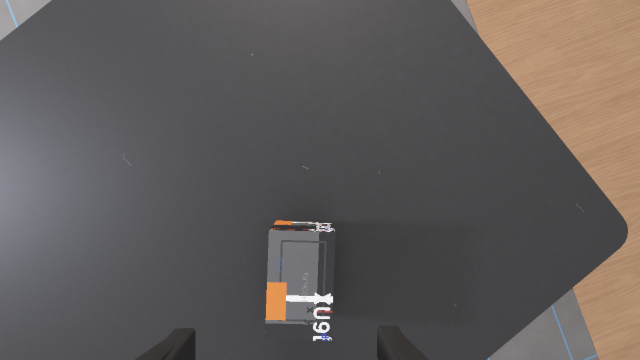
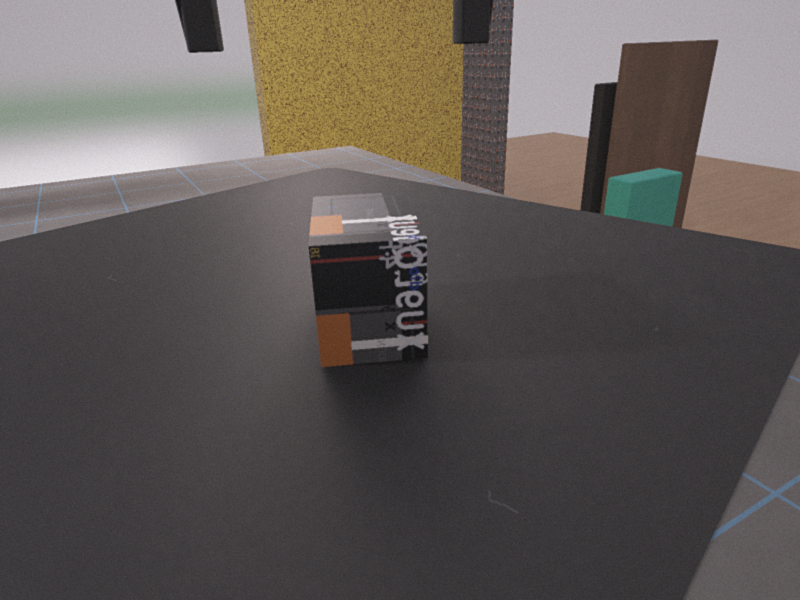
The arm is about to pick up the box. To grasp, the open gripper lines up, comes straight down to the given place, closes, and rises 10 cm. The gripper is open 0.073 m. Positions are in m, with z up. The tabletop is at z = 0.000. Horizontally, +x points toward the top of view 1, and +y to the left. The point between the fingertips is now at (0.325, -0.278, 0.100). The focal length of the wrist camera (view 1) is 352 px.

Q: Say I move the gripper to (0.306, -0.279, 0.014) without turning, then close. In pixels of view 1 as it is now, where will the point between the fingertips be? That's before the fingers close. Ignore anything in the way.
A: (298, 310)

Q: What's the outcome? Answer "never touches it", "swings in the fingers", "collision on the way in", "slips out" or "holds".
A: holds

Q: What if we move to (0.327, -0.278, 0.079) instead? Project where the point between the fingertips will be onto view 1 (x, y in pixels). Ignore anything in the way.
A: (290, 317)

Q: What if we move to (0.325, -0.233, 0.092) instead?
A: (182, 336)

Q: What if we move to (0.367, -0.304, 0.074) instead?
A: (344, 229)

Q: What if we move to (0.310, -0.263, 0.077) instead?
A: (258, 352)

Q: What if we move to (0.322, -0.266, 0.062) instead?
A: (268, 314)

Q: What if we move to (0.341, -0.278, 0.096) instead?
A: (287, 301)

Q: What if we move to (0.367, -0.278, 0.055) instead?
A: (292, 225)
